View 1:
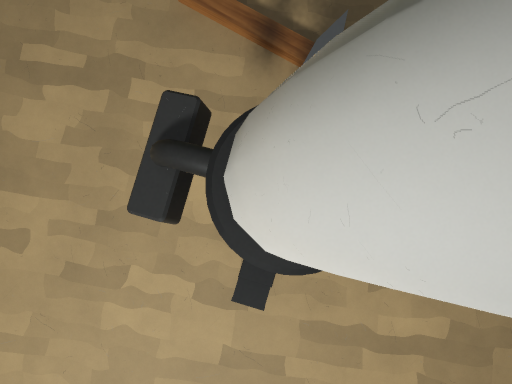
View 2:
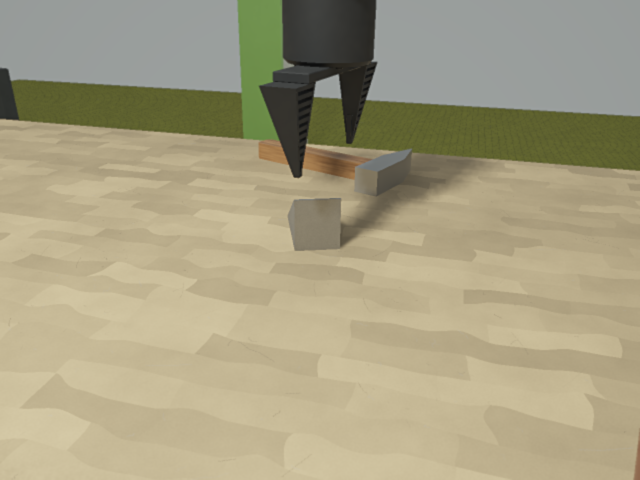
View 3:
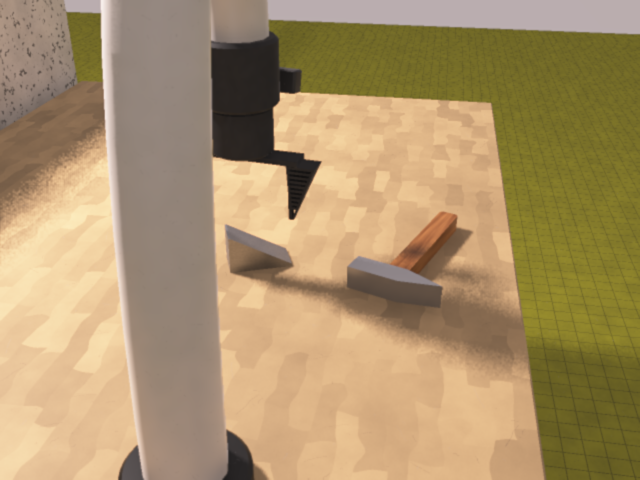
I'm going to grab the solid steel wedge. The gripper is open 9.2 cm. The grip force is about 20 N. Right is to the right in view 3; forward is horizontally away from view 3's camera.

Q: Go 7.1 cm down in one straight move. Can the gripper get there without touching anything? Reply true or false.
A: false
